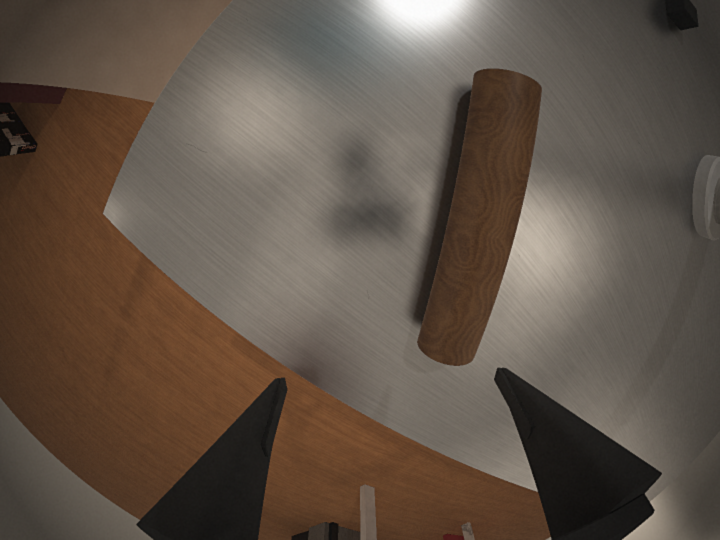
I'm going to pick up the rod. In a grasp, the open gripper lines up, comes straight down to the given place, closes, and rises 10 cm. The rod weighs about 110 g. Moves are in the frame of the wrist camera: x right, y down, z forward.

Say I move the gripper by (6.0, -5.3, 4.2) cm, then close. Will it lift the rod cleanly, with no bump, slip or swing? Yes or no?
No
